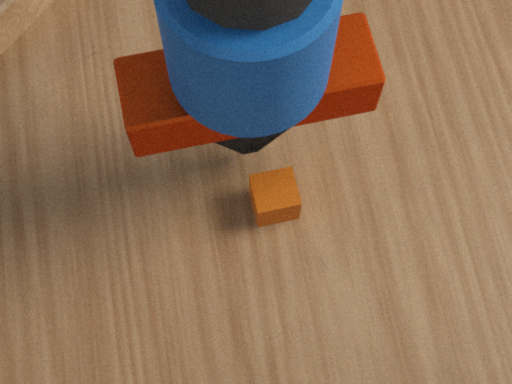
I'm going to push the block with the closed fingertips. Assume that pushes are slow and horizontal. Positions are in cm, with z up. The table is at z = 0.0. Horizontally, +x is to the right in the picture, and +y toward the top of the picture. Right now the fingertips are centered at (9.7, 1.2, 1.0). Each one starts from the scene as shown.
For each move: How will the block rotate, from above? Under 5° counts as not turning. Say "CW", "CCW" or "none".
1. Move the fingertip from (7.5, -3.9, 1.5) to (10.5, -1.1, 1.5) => CW
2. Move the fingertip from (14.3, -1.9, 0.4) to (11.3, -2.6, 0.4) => CW
